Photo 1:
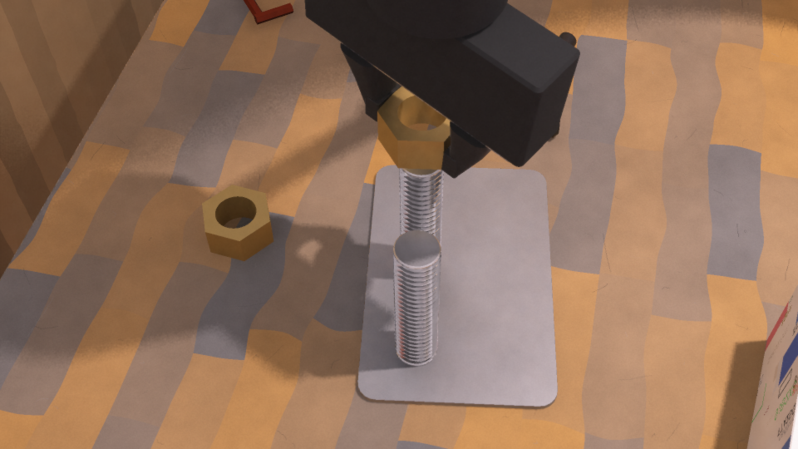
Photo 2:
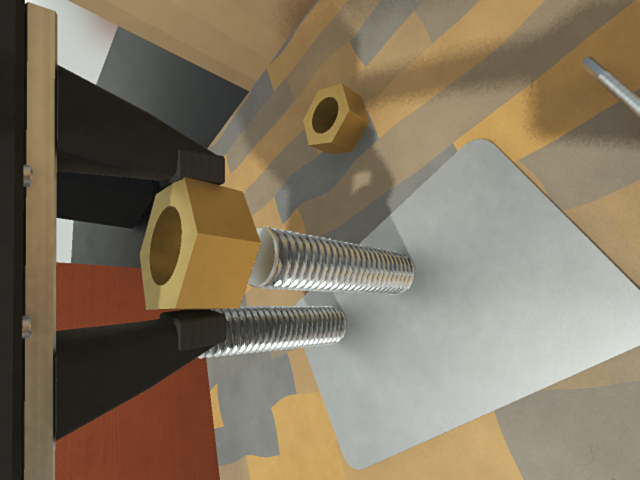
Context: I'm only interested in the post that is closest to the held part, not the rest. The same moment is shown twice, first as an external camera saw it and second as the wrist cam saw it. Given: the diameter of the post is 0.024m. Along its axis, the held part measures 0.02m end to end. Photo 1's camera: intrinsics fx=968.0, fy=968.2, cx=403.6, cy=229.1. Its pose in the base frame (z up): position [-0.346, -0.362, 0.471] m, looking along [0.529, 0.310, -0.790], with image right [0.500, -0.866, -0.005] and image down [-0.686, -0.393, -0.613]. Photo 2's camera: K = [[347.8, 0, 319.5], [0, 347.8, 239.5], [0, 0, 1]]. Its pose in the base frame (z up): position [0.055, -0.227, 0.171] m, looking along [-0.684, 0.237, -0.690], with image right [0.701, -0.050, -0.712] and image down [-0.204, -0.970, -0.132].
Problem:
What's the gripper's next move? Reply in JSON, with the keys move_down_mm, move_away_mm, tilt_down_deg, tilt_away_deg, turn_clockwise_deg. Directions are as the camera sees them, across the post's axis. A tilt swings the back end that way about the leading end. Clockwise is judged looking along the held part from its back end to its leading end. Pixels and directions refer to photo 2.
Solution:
{"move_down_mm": 0.1, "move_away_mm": 0.2, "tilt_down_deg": 0, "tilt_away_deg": 0, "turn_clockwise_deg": 0}
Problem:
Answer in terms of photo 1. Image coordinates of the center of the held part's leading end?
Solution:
(421,140)
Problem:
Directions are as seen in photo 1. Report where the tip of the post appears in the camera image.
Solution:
(421,159)
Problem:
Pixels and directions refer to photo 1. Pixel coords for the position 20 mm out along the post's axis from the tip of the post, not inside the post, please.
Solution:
(422,132)
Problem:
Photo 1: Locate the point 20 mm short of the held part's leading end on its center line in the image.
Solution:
(422,112)
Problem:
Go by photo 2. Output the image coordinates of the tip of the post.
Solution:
(257,256)
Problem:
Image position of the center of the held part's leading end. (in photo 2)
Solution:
(224,252)
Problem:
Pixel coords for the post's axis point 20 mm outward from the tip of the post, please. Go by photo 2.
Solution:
(207,250)
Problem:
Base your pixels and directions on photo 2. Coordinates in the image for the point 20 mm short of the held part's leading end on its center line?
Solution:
(165,245)
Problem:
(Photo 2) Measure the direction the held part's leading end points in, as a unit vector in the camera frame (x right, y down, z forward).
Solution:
[0.71, 0.13, 0.69]
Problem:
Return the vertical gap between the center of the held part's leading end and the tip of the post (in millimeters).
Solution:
14 mm
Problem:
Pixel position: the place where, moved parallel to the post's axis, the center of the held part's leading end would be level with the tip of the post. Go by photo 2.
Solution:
(257,256)
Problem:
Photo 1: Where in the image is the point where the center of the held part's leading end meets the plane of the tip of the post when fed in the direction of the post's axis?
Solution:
(421,159)
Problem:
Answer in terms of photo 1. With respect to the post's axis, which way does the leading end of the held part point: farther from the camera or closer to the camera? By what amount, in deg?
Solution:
0°
